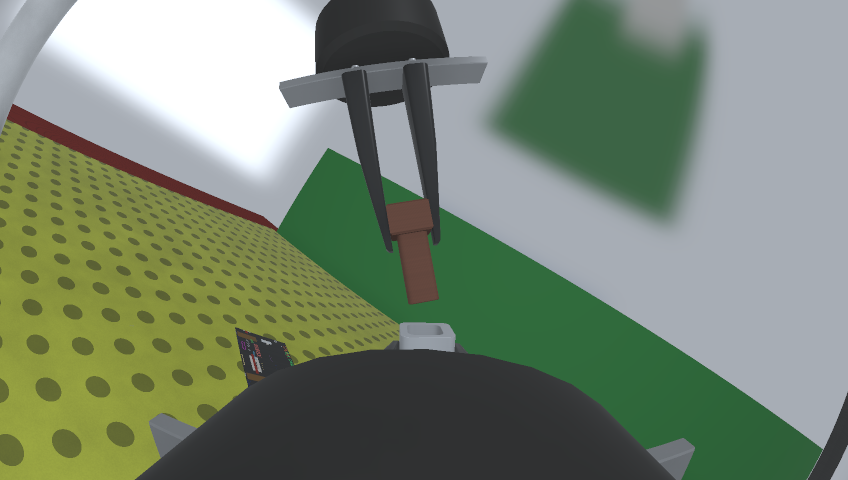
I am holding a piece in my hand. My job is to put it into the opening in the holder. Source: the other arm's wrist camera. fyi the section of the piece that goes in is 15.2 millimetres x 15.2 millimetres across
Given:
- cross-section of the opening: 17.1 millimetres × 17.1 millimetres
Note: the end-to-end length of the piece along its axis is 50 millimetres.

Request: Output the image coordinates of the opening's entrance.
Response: x=424, y=329
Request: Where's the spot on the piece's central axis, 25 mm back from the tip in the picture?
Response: x=414, y=253
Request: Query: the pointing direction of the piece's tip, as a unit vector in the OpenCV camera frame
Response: [0.18, 0.97, -0.13]
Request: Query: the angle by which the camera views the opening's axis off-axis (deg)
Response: 72.7
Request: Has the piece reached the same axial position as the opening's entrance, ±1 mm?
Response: no
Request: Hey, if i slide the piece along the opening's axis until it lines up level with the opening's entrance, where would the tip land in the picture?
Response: x=422, y=325
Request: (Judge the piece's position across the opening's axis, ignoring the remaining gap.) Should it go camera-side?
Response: Yes.
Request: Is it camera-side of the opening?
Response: No.
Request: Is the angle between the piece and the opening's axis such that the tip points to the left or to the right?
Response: right
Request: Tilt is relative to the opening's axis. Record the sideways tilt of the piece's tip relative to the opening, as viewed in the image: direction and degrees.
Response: Right, 13.0°
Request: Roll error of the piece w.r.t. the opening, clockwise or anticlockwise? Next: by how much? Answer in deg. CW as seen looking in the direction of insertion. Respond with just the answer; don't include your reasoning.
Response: 0.0°
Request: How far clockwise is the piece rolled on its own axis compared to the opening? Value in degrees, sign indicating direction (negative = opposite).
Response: 0.0
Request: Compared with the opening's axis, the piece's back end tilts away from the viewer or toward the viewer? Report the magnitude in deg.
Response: 9.2° away
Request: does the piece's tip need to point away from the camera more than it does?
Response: yes
